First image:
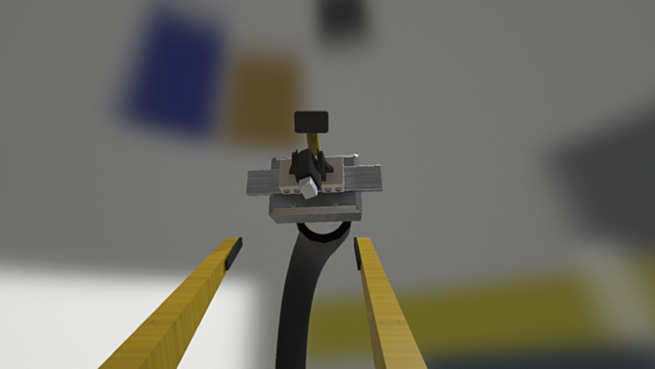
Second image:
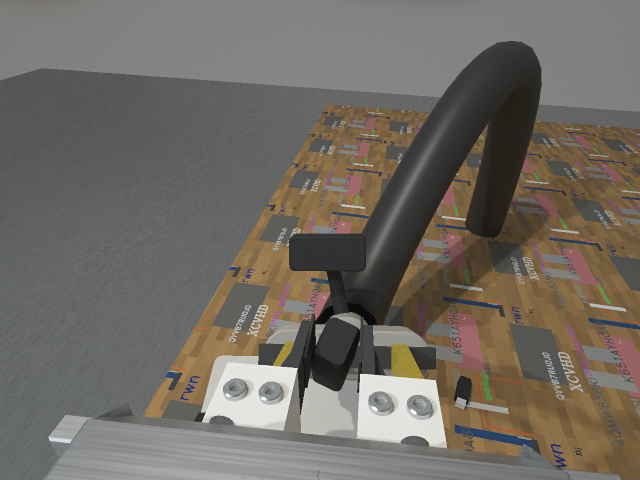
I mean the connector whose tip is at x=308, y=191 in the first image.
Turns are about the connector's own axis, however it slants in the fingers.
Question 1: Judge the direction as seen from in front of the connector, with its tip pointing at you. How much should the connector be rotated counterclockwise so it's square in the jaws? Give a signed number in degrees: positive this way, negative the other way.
-19
